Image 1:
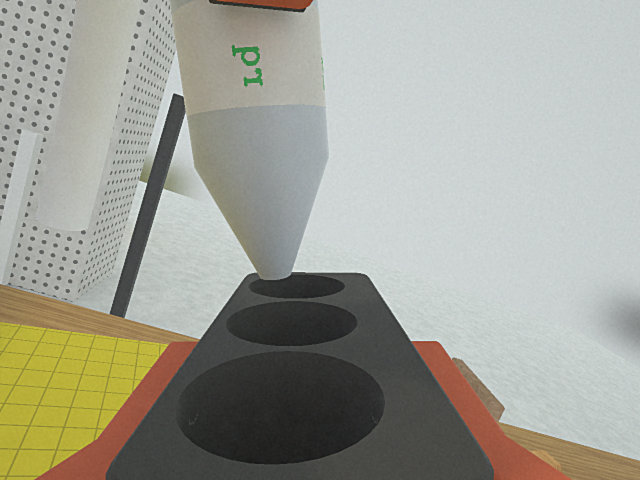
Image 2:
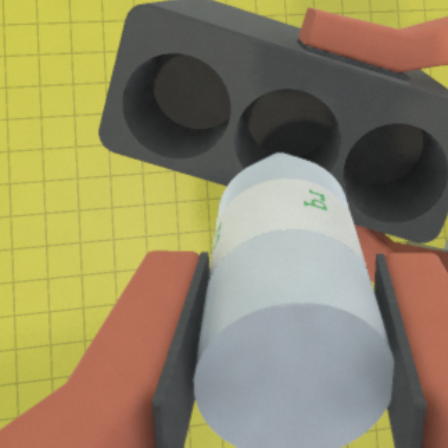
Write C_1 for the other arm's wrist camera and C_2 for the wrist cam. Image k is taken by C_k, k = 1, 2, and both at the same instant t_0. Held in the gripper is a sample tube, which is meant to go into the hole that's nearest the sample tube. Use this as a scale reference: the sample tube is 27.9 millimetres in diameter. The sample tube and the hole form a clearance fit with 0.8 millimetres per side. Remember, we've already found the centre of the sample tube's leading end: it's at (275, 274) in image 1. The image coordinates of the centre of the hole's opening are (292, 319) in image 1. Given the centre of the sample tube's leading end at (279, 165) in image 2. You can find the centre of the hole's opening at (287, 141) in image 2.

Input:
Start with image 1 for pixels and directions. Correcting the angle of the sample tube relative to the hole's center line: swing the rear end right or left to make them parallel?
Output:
Right
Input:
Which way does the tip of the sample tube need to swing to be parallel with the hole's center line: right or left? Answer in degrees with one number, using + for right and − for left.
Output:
-6
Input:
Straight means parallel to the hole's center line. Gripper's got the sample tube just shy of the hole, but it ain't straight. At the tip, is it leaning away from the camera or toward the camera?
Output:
Away
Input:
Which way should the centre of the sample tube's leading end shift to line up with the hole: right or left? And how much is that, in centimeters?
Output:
0.38 cm right
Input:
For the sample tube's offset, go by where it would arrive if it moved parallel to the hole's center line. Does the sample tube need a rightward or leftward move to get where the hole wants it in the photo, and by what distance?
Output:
Rightward, 3.8 mm
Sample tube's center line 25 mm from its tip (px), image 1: (263, 161)
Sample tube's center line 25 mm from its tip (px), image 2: (283, 216)
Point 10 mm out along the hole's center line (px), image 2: (287, 152)
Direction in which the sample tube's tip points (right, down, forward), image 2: [-0.06, -0.34, 0.94]
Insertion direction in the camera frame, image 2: [0.00, -0.23, 0.97]
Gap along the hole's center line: 1.02 cm
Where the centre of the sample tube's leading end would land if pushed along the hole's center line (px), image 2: (281, 153)
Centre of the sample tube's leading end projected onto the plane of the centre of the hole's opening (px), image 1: (275, 318)
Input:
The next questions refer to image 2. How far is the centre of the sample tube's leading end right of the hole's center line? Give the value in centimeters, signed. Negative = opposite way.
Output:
-0.16
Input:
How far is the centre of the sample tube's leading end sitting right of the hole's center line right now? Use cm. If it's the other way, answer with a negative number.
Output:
-0.16
